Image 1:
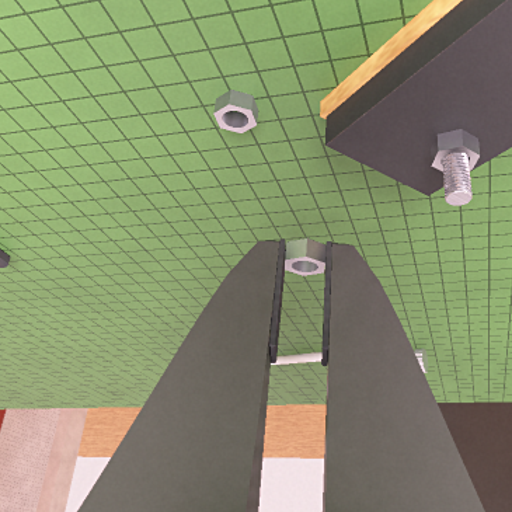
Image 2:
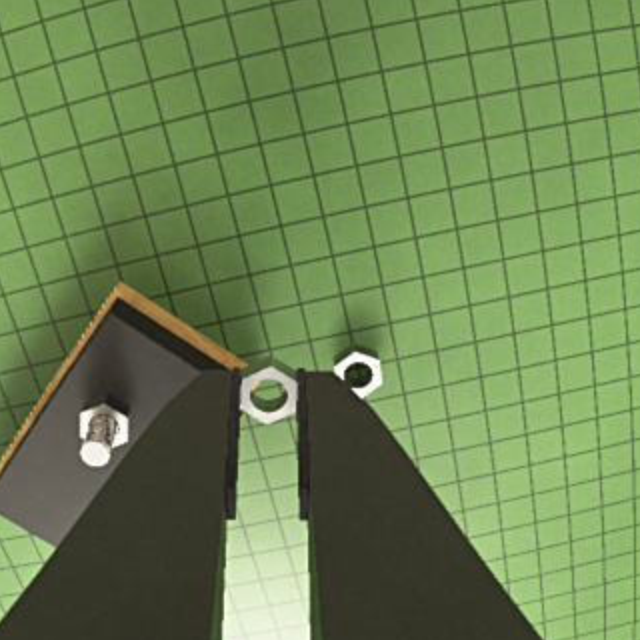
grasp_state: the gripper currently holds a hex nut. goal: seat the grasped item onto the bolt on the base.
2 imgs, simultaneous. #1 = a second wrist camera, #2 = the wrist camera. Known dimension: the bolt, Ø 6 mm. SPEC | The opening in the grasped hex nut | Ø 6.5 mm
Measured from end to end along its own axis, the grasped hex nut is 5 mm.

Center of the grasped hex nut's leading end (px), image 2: (268, 383)
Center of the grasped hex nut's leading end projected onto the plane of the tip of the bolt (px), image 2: (268, 372)
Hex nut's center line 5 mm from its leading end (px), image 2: (268, 395)
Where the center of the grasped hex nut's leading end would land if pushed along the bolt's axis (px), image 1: (307, 232)
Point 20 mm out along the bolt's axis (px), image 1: (465, 281)
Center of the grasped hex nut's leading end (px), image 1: (306, 247)
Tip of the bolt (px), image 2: (94, 454)
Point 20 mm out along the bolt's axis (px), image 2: (75, 514)
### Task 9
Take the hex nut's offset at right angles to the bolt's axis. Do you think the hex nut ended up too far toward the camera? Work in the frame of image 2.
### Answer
Yes
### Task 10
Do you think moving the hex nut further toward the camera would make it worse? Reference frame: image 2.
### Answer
Yes
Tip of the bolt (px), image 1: (458, 199)
